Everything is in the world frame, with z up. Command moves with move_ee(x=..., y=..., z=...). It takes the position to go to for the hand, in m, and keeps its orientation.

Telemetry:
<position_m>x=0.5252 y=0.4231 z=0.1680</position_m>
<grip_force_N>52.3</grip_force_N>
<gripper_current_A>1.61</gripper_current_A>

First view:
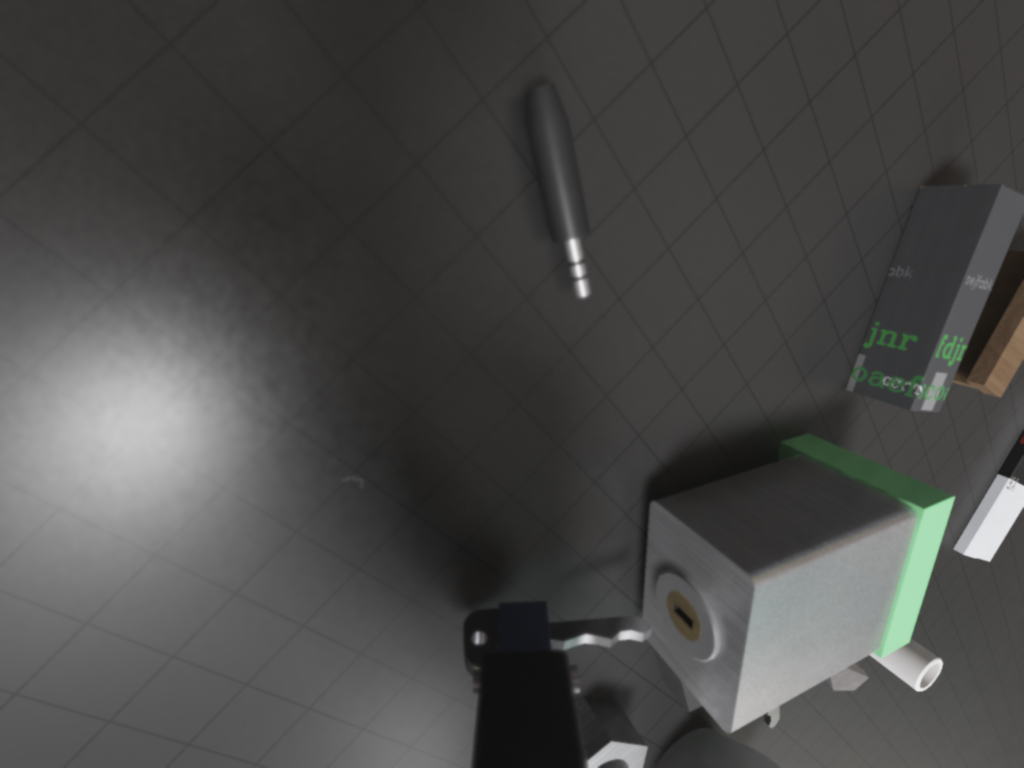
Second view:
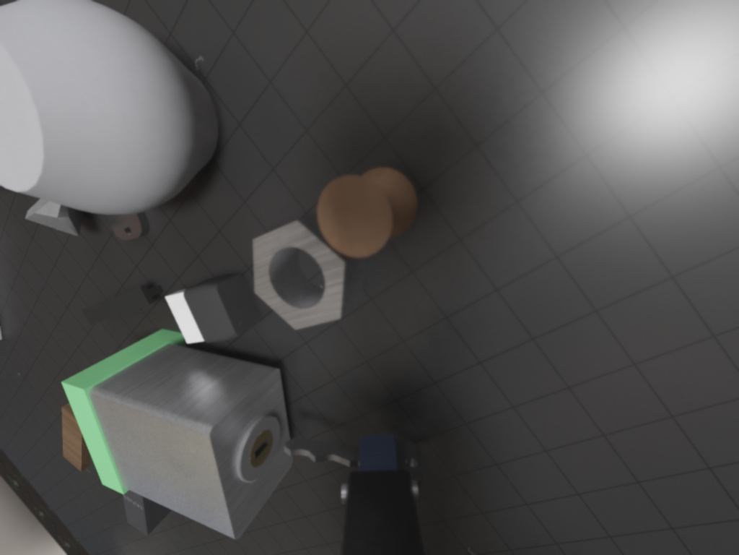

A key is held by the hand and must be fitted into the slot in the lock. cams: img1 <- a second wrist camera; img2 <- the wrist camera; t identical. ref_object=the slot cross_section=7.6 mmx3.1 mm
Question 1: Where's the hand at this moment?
x=0.5252 y=0.4231 z=0.1680
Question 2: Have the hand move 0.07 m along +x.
move_ee(x=0.5952, y=0.4231, z=0.1680)
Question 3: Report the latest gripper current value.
1.61 A
